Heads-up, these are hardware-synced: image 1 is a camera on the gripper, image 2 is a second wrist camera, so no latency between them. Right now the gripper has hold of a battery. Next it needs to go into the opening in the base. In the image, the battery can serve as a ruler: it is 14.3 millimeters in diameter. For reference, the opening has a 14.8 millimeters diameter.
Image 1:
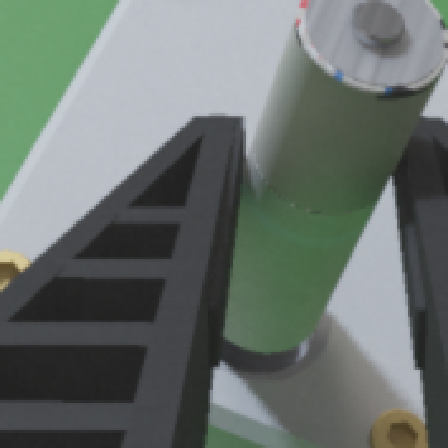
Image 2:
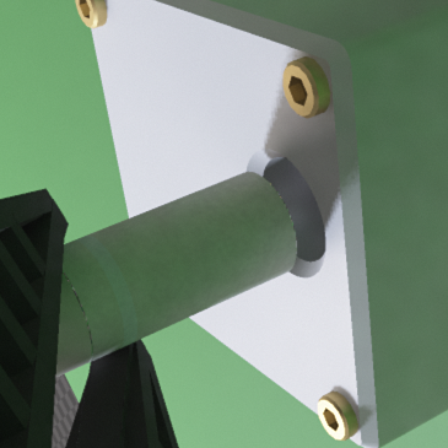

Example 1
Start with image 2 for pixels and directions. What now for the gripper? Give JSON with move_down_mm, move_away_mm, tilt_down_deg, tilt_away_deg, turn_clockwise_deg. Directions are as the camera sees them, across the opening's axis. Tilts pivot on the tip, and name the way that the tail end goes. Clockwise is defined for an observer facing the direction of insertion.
{"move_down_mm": -0.1, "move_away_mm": 0.0, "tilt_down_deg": 0, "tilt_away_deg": 0, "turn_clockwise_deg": 0}
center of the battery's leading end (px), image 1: [262, 297]
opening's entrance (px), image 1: [257, 309]
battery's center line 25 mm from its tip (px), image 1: [311, 180]
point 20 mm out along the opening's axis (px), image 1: [295, 220]
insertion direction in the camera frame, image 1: [-0.23, 0.65, 0.72]
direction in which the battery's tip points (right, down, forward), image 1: [-0.23, 0.65, 0.72]
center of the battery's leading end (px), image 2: [266, 222]
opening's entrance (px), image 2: [284, 214]
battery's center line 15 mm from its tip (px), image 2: [169, 263]
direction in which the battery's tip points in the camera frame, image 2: [0.83, -0.38, 0.41]
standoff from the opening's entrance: 3 mm
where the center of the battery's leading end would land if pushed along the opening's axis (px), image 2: [284, 214]
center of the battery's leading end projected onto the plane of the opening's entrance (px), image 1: [257, 309]
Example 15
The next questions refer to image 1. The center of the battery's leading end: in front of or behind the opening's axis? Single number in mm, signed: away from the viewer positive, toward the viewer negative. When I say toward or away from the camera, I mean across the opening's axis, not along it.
0
